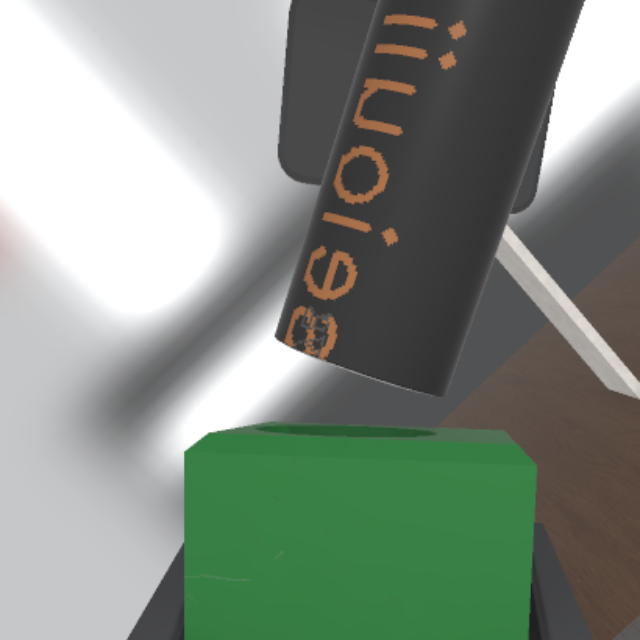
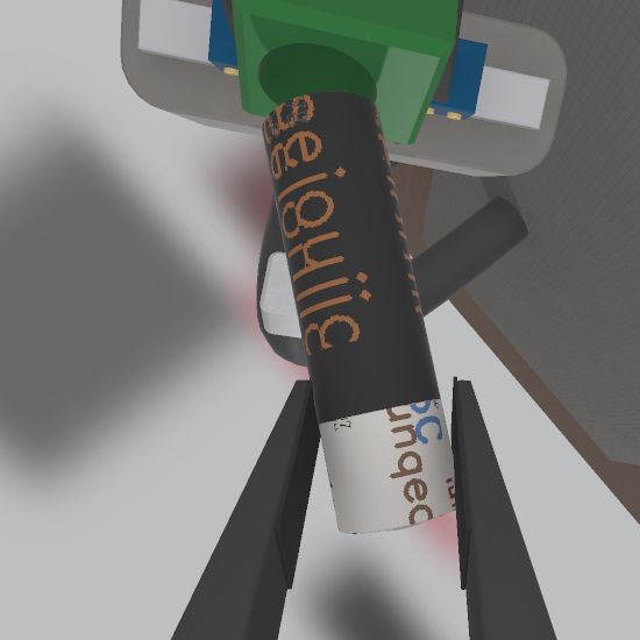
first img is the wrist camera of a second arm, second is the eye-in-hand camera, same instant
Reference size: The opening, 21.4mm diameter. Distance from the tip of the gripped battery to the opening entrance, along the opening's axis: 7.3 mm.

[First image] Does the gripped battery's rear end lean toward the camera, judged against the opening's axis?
Yes

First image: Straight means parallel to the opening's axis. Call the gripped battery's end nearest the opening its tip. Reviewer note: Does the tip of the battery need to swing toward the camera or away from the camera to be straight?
The tip needs to swing 5° toward the camera.

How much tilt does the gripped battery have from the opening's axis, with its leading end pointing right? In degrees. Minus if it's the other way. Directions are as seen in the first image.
-17

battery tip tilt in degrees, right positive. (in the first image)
-17
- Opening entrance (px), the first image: [347, 430]
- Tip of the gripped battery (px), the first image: [360, 368]
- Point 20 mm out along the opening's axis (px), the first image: [351, 256]
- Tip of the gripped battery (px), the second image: [321, 123]
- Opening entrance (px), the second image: [318, 86]
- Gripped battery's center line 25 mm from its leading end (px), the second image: [348, 257]
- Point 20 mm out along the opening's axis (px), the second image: [305, 187]
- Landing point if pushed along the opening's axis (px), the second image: [325, 87]
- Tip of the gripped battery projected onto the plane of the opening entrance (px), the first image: [358, 430]
